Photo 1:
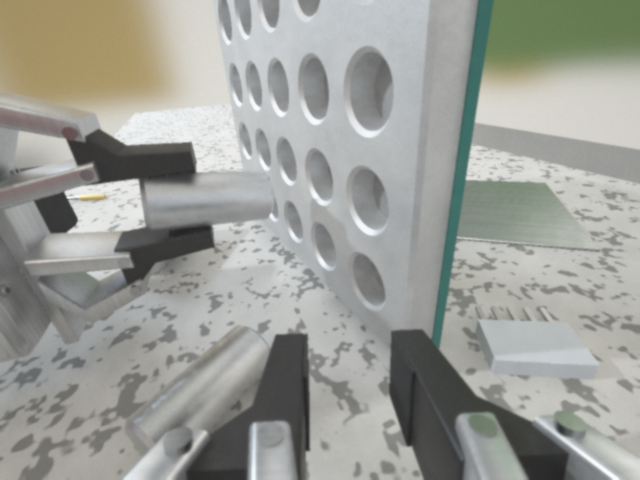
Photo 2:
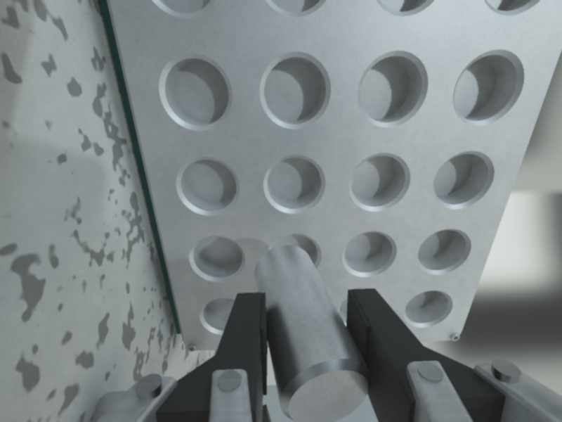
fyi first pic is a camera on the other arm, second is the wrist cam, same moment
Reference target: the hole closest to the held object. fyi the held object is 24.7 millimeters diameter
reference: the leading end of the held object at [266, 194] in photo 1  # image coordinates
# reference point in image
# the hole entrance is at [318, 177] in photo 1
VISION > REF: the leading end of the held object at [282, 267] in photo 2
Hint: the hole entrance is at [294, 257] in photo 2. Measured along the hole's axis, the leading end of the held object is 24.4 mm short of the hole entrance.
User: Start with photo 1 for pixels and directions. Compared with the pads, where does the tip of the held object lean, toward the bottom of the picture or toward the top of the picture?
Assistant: Down

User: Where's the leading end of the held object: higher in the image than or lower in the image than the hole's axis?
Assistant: Lower

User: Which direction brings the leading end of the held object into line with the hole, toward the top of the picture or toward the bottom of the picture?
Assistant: Up

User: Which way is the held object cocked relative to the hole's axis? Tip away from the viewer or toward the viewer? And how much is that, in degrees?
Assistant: Away, 3°

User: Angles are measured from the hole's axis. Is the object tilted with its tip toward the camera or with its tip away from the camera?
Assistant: It's tilted 3° with its tip away from the camera.

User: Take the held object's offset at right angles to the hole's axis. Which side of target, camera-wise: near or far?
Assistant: Far.

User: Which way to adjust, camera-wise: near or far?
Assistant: Near.

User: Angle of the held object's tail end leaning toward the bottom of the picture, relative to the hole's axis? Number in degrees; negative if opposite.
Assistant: -9

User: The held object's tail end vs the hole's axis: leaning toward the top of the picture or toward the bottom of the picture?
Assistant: Up
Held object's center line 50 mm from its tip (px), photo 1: [157, 202]
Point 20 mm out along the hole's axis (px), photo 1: [281, 186]
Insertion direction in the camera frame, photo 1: [0.87, -0.28, 0.40]
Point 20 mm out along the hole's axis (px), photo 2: [297, 282]
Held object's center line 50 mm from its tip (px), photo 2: [321, 377]
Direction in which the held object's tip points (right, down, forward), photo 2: [-0.20, -0.41, 0.89]
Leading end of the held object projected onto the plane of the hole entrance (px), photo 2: [280, 238]
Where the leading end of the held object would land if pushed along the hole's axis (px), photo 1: [308, 184]

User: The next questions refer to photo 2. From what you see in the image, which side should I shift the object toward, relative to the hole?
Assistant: The right
